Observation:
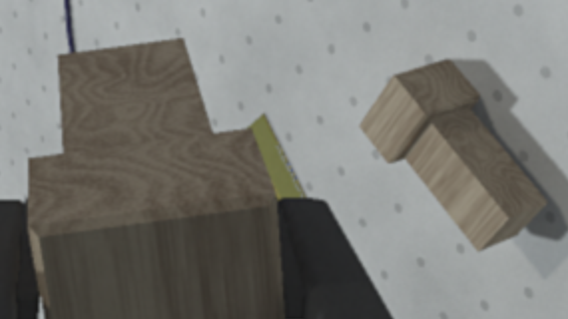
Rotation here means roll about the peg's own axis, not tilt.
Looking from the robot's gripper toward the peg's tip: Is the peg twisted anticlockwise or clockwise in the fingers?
Anticlockwise

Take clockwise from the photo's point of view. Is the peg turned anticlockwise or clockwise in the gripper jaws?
Anticlockwise
